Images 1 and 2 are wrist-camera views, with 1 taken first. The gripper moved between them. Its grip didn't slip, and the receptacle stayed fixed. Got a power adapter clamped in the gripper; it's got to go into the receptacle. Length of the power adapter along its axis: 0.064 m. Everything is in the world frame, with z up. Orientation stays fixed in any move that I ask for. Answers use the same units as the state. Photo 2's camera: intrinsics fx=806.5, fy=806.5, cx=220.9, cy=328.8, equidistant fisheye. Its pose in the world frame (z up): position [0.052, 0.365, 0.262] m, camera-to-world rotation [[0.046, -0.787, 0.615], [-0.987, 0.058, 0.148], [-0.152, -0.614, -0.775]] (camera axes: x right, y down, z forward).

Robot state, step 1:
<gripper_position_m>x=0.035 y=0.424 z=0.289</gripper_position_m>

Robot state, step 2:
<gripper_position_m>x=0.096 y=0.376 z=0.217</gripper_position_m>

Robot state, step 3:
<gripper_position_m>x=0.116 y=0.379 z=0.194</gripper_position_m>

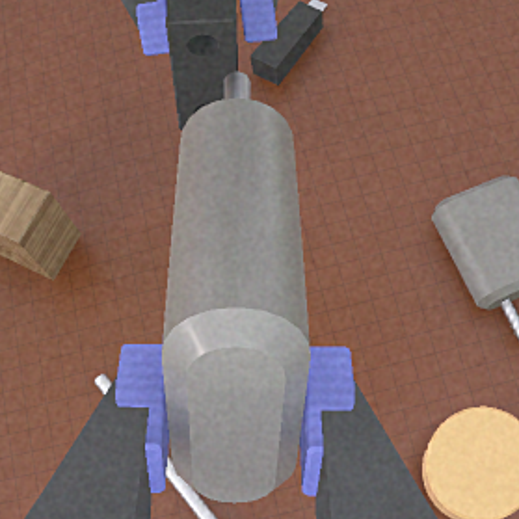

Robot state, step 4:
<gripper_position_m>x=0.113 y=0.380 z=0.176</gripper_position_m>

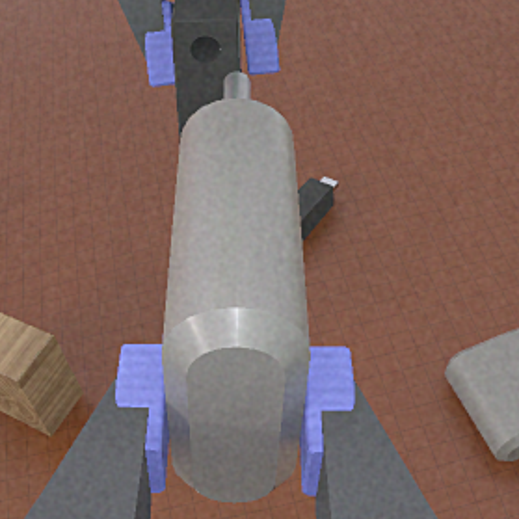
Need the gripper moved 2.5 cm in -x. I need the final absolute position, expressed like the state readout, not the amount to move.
x=0.088 y=0.380 z=0.176
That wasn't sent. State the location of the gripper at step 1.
x=0.035 y=0.424 z=0.289
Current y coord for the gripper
0.380
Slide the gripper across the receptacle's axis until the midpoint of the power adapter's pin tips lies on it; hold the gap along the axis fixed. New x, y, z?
x=0.113 y=0.385 z=0.177
